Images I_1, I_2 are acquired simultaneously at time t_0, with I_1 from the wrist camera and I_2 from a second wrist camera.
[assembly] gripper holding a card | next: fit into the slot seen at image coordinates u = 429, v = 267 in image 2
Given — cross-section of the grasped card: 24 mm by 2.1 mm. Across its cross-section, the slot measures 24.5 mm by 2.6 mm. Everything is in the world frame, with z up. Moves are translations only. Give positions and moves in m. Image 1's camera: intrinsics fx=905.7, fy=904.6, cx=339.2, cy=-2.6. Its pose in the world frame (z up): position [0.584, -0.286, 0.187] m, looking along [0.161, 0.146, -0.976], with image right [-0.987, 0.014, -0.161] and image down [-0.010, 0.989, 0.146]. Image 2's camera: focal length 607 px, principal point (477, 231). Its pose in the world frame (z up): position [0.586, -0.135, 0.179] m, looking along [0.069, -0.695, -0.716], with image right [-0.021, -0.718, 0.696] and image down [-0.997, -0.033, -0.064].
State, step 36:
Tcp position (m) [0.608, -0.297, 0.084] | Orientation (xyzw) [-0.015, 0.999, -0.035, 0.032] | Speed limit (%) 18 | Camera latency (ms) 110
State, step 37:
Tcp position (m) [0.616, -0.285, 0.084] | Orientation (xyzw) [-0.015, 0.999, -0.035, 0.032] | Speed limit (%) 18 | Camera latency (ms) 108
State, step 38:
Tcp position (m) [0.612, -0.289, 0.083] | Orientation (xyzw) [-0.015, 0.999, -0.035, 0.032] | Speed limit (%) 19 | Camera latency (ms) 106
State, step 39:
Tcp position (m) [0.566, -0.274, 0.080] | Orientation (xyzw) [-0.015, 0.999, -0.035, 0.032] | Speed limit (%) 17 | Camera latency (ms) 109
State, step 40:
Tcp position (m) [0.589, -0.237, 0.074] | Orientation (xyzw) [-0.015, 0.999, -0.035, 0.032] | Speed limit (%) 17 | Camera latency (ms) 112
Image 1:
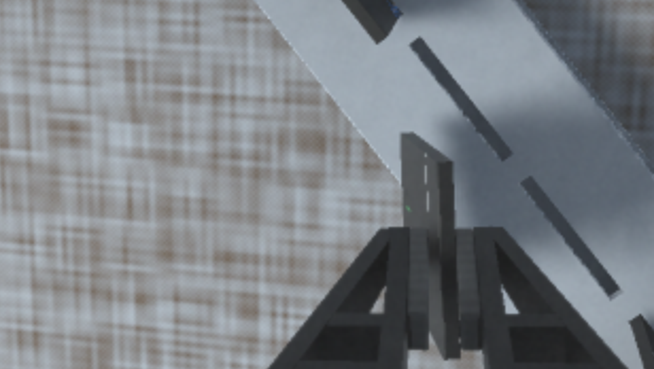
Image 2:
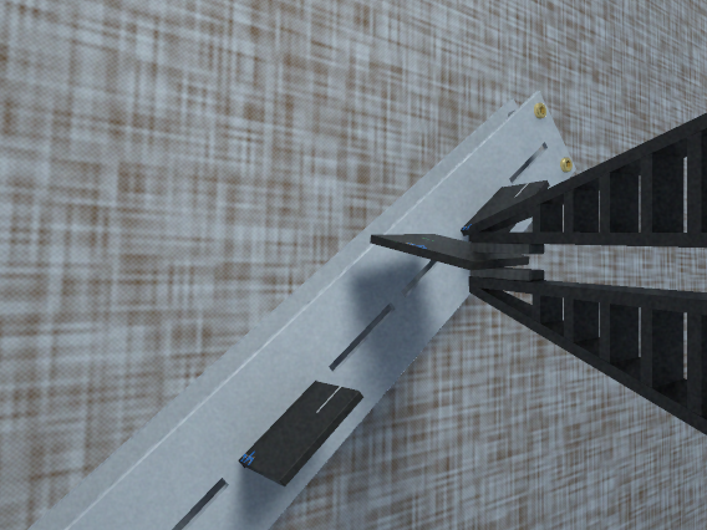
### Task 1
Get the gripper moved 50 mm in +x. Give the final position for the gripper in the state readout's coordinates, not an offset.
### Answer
[0.639, -0.237, 0.074]
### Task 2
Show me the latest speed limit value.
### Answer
17%
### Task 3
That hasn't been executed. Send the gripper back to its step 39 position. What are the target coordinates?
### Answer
[0.566, -0.274, 0.080]
